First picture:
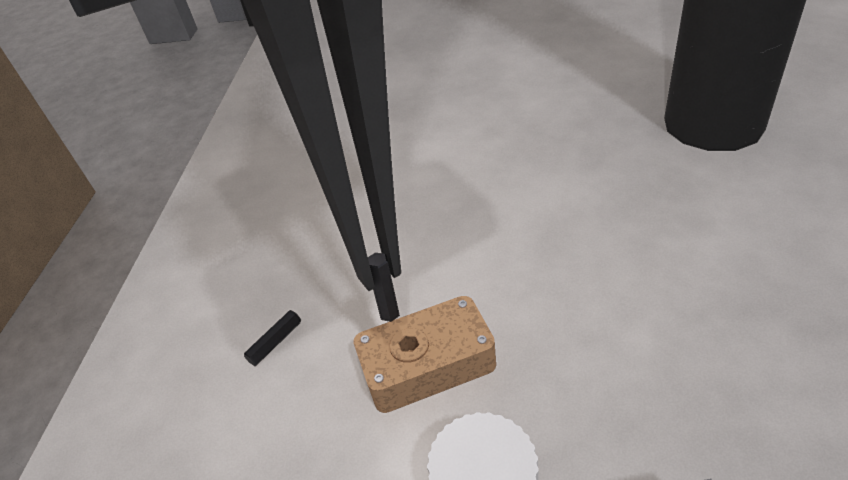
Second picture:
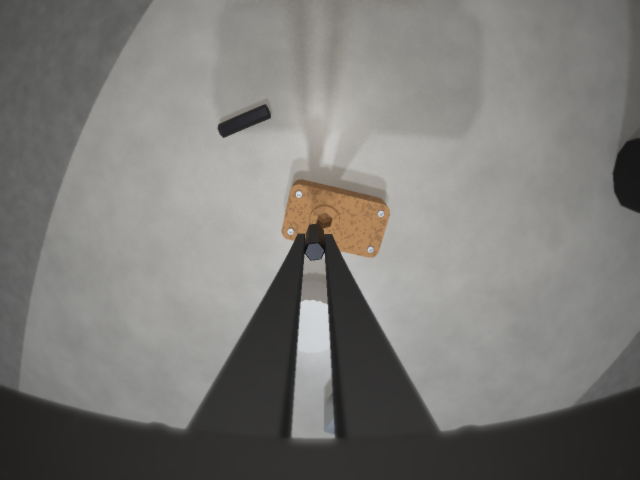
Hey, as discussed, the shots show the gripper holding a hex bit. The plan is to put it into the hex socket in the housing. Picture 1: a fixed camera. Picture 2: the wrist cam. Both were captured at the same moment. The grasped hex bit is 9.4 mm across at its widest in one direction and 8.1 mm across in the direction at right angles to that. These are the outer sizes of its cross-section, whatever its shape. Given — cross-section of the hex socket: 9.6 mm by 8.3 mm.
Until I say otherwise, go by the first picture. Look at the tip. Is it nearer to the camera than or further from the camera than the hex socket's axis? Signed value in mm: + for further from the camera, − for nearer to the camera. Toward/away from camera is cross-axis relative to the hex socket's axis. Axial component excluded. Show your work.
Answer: The first picture: tip at [389, 314], hex socket at [408, 343]
The second picture: tip at [314, 231], hex socket at [324, 221]
Let g be the gap along the axis, d the offset away from the first picture's camera, and s the offset to the right in the first picture
s ≈ -4.9 mm
In the first picture it looks 13.5 mm out along the axis: 0.6 g + 0.8 d + 0.01 s = 13.5
In the second picture it looks 5.3 mm out along the axis: 0.27 g - 0.91 d + 0.32 s = 5.3
Solving: g = 23.4 mm, d = -0.6 mm
So: -0.6
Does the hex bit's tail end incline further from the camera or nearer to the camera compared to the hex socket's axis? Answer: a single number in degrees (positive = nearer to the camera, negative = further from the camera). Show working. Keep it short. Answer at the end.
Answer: Tip at [389, 314]
30 mm back along its center line: [377, 263]
If it were straight, that would be at [376, 265]
The difference has a component of 2.1 px further from the camera
At about 1.83 px/mm, that's 2.1 / 1.83 = 1.1 mm
Its tail end leans asin(1.1 / 30) = 2° that way, so its tip points nearer to the camera
So: -2
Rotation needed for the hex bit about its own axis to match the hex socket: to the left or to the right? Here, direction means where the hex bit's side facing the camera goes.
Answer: Right
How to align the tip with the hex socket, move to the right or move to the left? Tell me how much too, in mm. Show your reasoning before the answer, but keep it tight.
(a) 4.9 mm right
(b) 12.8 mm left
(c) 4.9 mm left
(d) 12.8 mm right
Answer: Tip at [389, 314], hex socket at [408, 343]
Gap along the axis ≈ 23.3 mm
Pushed straight in, it lands at [398, 347]
Its miss has a component of 10.9 px to the left
Scale that way ≈ 2.24 px/mm
Offset = 10.9 / 2.24 = 4.9 mm
So: a
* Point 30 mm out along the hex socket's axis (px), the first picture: [398, 300]
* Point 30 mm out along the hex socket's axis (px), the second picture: [324, 237]
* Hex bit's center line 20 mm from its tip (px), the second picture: [314, 243]
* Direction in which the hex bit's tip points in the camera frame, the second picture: [-0.01, -0.29, 0.96]
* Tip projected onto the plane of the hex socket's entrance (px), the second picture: [316, 219]
